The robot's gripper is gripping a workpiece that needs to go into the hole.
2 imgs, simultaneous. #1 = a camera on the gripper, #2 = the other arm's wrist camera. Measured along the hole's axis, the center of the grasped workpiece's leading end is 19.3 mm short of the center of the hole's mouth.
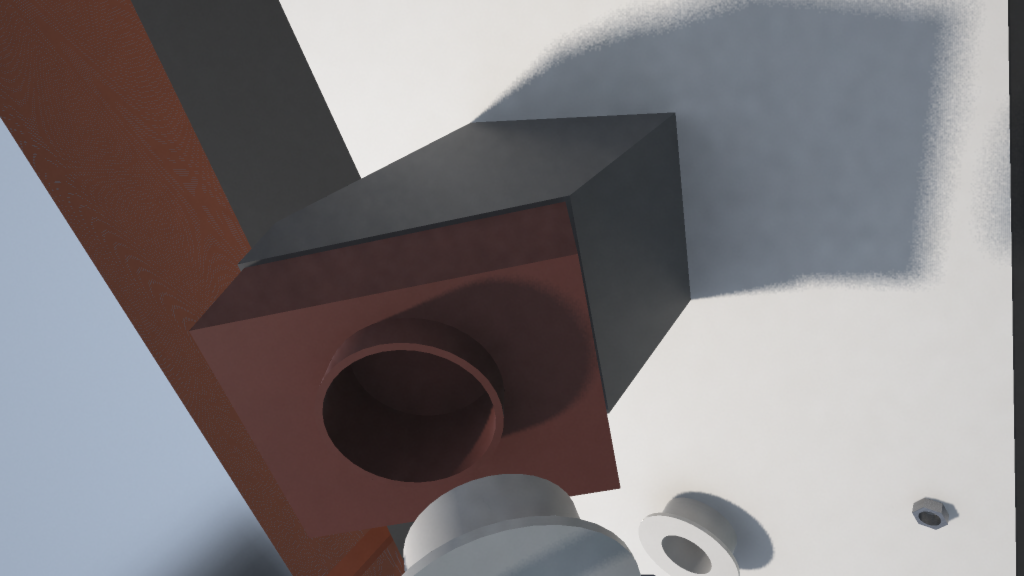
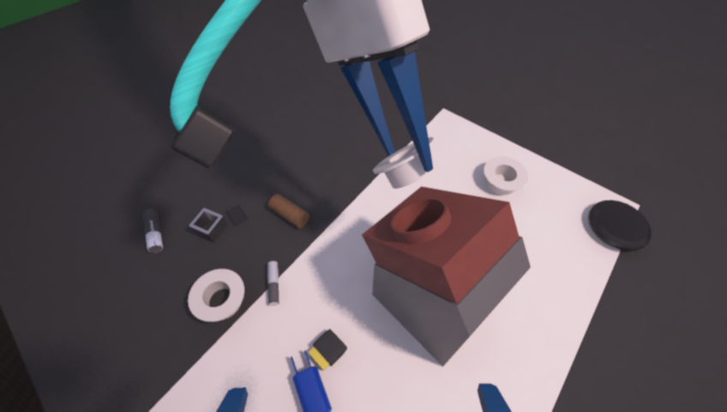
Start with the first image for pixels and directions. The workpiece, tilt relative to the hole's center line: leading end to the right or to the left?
Left
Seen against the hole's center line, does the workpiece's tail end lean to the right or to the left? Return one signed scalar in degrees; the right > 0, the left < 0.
+13
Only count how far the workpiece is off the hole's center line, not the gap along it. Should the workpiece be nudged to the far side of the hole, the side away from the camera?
No
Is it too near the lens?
No
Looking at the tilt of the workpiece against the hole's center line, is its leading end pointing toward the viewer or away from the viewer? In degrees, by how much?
Away, 3°
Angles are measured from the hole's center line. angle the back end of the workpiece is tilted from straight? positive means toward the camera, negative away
+3°
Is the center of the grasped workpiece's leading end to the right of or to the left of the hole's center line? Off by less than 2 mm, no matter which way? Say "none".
Right
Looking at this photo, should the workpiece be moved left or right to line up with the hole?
It should be moved left.
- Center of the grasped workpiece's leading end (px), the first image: [493, 541]
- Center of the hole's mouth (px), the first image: [409, 420]
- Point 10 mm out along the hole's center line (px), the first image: [402, 452]
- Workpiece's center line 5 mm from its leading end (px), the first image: [498, 560]
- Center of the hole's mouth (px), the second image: [418, 214]
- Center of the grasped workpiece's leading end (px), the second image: [414, 175]
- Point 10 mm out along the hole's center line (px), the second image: [413, 203]
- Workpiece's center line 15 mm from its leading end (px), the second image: [405, 158]
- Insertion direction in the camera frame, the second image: [0.39, 0.82, 0.42]
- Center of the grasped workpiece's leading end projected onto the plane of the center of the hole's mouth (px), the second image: [422, 196]
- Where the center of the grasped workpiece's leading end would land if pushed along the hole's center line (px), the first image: [495, 472]
